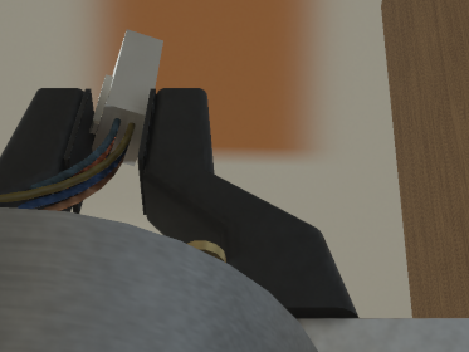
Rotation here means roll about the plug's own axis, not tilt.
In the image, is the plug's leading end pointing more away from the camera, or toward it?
away
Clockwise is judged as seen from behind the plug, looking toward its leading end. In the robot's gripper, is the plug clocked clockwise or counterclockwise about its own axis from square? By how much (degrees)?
20° clockwise
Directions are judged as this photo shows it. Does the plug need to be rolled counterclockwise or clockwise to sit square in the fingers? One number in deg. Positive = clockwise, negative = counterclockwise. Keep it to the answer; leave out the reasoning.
-20
